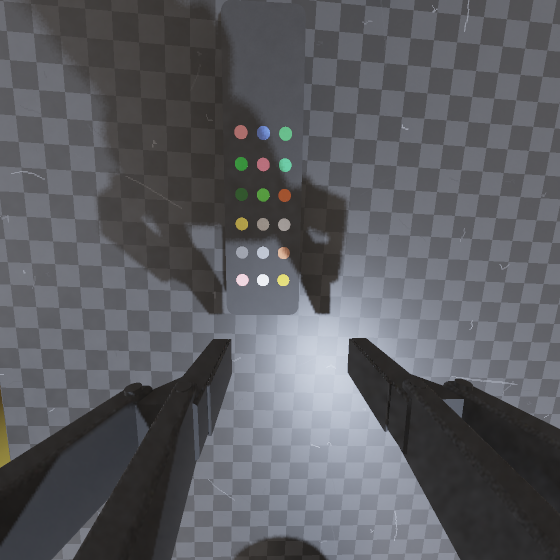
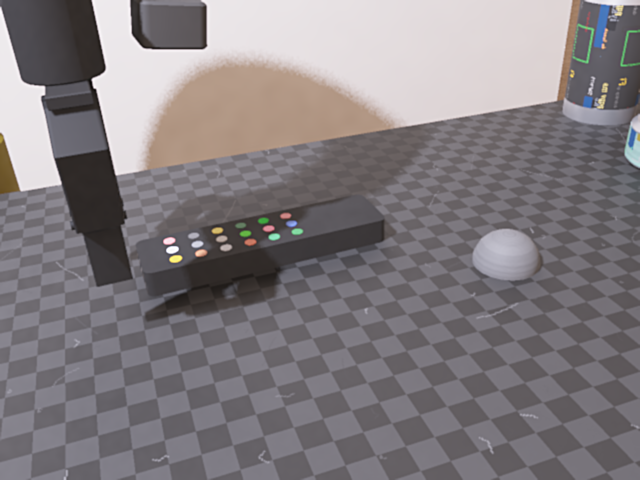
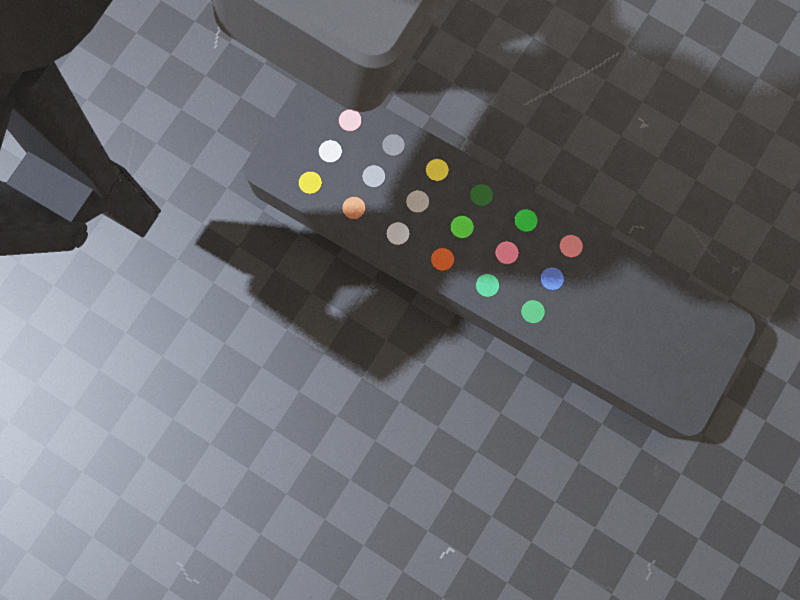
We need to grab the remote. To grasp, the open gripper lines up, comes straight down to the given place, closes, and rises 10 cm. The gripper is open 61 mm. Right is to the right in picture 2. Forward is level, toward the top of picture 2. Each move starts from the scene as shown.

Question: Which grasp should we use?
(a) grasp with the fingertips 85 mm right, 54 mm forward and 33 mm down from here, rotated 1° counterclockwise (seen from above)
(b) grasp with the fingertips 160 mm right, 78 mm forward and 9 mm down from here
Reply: (a)

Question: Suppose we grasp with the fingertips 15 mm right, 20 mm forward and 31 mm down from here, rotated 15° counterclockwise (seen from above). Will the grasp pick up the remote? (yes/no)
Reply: yes

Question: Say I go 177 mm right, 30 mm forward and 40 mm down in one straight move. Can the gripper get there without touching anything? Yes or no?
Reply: No

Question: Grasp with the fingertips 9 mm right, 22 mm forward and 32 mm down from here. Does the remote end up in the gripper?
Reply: Yes.

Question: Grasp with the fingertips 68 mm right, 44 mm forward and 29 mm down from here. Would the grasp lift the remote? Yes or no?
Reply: Yes

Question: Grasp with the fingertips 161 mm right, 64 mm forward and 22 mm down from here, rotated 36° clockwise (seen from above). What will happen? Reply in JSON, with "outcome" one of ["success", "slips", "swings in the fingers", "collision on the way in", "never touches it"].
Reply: {"outcome": "slips"}

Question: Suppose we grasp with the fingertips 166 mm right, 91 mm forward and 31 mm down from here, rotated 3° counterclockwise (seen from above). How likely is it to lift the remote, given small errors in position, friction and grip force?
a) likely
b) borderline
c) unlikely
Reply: c

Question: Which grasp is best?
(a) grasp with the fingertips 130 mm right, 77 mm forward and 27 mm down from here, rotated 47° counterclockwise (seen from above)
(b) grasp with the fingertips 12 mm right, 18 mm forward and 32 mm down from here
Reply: (b)

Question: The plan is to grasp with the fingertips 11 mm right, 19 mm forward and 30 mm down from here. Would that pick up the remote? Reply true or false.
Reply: true

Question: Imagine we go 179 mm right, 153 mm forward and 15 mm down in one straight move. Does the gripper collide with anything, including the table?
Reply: No.

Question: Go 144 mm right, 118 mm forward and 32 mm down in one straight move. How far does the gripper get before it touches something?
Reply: About 118 mm

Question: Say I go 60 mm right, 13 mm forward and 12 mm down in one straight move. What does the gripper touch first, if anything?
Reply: Nothing
